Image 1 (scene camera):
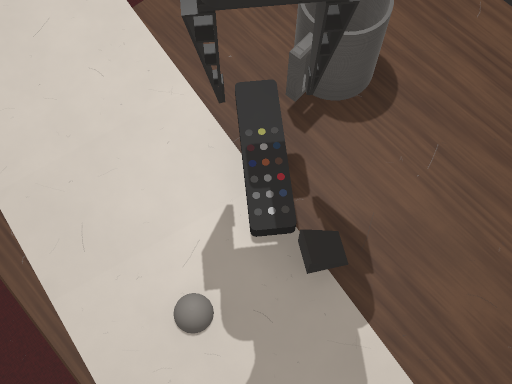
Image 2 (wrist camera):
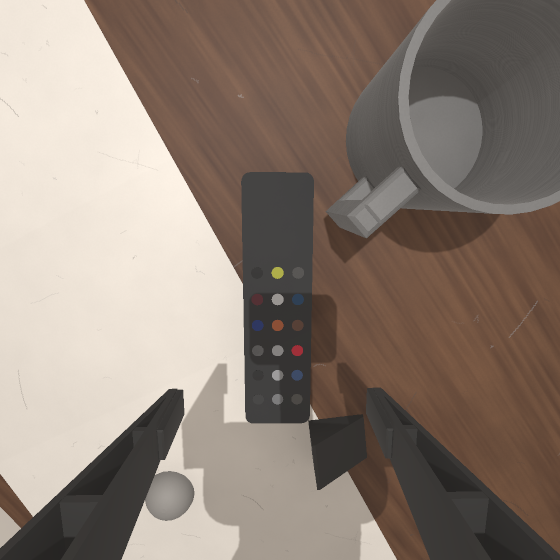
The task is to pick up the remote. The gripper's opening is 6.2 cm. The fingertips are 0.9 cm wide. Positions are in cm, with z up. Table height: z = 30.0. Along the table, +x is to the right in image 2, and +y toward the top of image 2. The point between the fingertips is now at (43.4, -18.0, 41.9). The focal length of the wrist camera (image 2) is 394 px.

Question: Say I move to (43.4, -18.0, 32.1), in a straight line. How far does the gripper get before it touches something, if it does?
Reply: All the way

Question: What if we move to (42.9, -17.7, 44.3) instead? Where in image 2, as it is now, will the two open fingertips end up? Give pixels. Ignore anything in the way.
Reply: (145, 434) and (367, 432)

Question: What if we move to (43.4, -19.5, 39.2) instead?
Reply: (200, 400) and (349, 399)
